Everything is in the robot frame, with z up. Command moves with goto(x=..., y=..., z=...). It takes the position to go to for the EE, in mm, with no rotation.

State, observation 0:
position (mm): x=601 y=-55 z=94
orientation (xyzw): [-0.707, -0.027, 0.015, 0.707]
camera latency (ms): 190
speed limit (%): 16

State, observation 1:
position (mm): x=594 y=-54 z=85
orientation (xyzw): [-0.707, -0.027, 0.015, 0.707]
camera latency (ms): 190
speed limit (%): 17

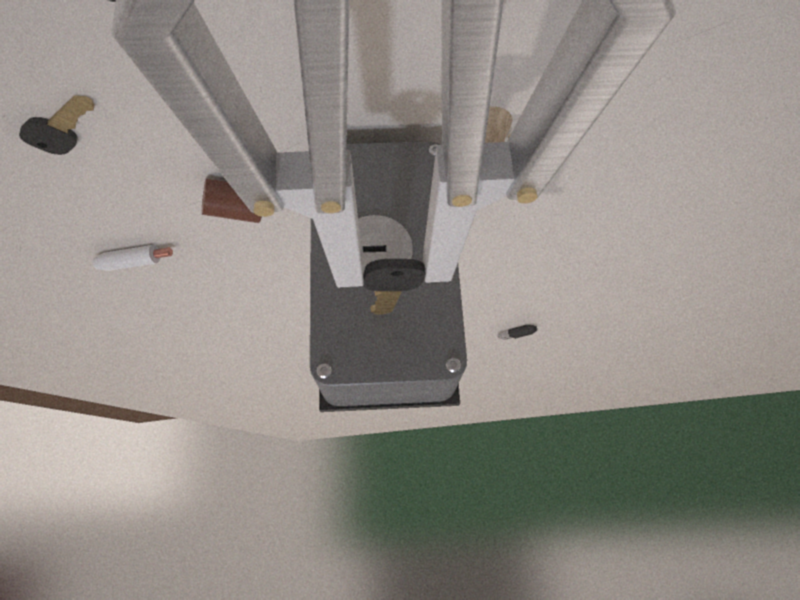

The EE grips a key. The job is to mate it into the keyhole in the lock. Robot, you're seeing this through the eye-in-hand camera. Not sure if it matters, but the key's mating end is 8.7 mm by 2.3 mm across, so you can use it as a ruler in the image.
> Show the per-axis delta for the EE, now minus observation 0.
x=-7 y=1 z=-9
